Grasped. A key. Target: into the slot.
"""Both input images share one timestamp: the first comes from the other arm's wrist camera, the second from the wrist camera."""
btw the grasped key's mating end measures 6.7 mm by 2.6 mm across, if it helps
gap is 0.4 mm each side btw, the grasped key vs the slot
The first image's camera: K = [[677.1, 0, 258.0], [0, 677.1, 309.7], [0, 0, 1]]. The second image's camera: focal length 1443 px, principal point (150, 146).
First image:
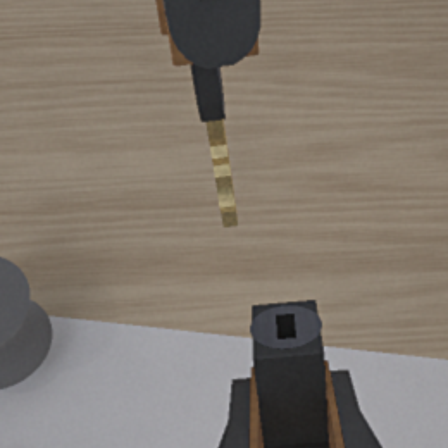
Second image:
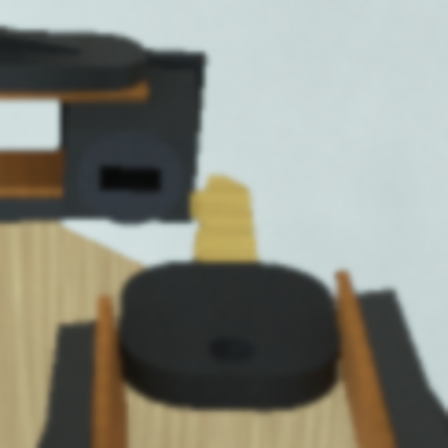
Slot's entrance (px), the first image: (285, 326)
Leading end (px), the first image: (230, 224)
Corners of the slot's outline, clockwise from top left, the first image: (275, 315), (294, 313), (296, 338), (277, 340)
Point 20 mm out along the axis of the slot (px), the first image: (276, 223)
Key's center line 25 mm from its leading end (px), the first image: (208, 77)
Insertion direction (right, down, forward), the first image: [0.09, 0.82, 0.56]
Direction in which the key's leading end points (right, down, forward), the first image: [0.11, 0.81, 0.57]
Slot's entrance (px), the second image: (130, 179)
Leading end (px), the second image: (216, 185)
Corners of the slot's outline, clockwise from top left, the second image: (99, 164), (162, 168), (160, 193), (98, 189)
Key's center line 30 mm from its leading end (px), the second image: (228, 335)
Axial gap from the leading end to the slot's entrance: 16.2 mm
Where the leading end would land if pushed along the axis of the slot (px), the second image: (209, 122)
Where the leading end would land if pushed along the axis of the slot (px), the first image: (240, 302)
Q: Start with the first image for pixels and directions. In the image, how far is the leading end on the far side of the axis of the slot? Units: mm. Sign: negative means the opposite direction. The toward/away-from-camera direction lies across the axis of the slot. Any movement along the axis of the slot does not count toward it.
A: 9.2
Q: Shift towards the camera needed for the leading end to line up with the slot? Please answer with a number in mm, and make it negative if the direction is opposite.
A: 9.2
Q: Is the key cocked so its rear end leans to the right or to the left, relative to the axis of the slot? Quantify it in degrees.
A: Left, 1°
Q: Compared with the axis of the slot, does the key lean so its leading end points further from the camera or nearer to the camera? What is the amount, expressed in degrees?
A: Further, 1°
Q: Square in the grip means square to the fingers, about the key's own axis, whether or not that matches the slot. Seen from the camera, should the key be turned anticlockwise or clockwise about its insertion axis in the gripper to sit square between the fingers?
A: Anticlockwise
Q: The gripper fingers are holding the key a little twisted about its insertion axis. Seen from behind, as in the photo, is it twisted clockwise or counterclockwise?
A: Clockwise
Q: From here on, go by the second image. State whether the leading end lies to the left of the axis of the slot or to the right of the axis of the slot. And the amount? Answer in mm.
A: Right, 9.7 mm
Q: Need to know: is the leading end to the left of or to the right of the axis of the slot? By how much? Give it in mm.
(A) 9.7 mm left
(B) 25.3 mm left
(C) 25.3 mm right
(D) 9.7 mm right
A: D
